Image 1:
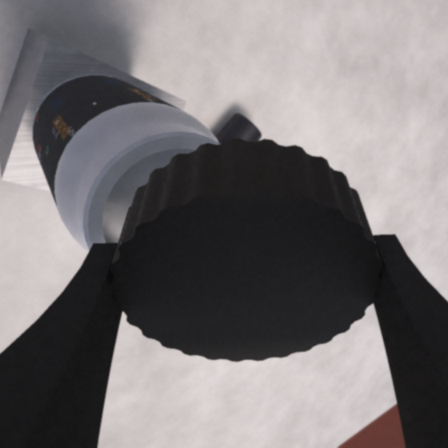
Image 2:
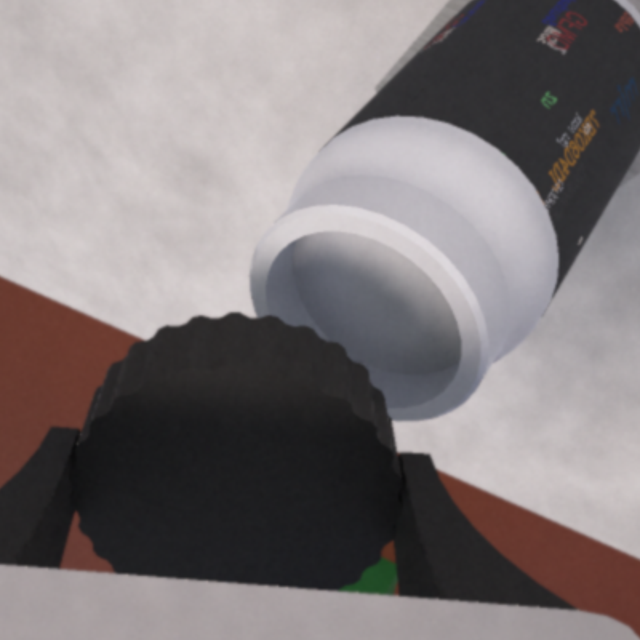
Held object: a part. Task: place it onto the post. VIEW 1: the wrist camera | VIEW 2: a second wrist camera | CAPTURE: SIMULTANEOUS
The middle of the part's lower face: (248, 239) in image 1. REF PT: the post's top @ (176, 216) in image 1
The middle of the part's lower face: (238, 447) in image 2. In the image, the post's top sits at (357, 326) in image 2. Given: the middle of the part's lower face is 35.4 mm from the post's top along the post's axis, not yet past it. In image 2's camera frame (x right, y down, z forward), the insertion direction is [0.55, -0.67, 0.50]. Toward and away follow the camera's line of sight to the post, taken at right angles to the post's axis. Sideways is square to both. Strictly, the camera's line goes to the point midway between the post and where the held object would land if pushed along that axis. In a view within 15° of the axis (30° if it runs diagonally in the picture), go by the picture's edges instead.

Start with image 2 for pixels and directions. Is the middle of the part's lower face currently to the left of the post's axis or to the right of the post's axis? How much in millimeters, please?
3.7 mm left
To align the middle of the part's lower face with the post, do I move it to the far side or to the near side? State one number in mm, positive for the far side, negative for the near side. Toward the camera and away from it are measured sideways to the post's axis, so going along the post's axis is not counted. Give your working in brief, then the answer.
Image 2: leading end at (238, 447), post at (357, 326)
Image 1: leading end at (248, 239), post at (176, 216)
Let g be the gap along the axis, d the offset away from image 2's camera, and s the offset to the right in image 2
s ≈ -3.7 mm
In image 2 it looks 31.8 mm out along the axis: 0.73 g + 0.68 d + 0.01 s = 31.8
In image 1 it looks 16.1 mm out along the axis: 0.52 g - 0.54 d - 0.67 s = 16.1
Solving: g = 35.4 mm, d = 8.8 mm
Final answer: -8.8
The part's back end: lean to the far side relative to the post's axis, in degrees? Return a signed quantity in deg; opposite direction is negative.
-25
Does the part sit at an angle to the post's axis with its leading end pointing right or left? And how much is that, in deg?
20 degrees left
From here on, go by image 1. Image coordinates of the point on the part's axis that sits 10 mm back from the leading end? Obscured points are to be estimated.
(249, 270)
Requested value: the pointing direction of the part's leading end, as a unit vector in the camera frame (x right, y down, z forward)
[-0.08, -0.67, 0.74]
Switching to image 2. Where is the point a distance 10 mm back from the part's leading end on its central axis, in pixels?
(235, 481)
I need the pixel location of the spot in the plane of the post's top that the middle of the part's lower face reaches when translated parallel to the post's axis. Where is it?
(326, 337)
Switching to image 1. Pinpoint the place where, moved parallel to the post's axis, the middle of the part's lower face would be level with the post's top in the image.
(193, 192)
